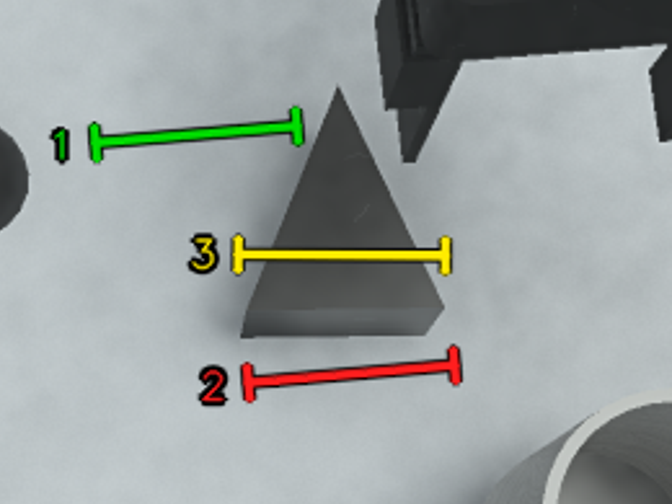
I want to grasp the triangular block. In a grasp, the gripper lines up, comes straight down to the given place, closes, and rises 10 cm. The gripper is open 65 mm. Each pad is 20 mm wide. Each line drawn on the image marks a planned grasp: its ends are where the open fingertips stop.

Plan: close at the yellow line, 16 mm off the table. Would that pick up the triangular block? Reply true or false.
true
